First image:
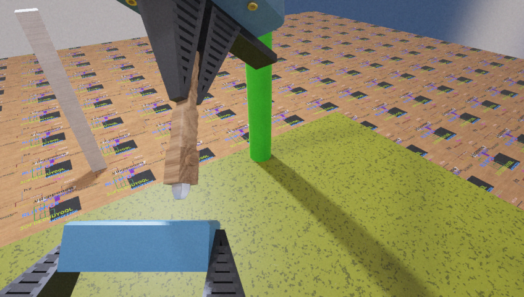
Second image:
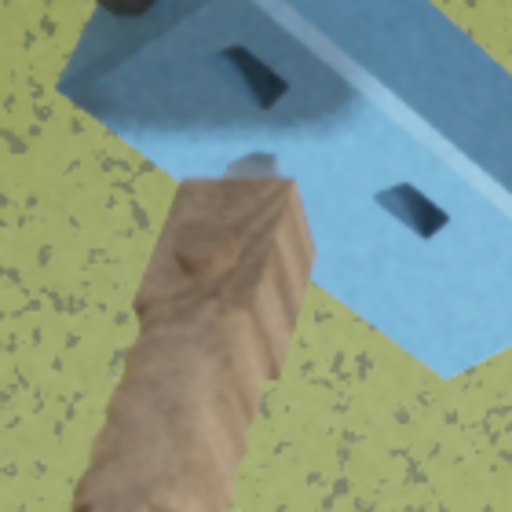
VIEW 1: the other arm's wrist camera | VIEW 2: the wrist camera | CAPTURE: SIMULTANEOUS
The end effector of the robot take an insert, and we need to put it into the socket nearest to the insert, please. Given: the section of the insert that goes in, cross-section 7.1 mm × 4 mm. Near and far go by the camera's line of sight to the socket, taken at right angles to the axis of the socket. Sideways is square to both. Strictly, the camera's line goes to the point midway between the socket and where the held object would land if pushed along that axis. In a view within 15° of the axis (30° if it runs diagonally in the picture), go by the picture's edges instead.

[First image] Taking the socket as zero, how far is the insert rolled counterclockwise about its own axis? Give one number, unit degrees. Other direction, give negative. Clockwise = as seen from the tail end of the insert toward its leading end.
-36

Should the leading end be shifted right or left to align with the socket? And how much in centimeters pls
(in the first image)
0.43 cm right

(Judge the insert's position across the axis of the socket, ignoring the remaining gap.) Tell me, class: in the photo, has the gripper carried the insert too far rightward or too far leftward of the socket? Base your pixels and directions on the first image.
It has carried it too far leftward.

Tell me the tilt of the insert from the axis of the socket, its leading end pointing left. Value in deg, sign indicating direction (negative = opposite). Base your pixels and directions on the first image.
0

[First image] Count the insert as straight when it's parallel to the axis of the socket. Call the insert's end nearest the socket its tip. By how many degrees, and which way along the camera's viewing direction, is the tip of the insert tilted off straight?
2° toward the camera
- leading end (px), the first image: (179, 199)
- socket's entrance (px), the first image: (190, 220)
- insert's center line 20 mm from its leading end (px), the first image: (183, 147)
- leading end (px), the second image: (267, 167)
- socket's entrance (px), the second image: (248, 75)
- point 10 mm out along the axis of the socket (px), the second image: (219, 154)
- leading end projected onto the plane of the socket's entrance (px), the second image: (288, 105)
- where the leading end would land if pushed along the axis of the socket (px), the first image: (178, 220)
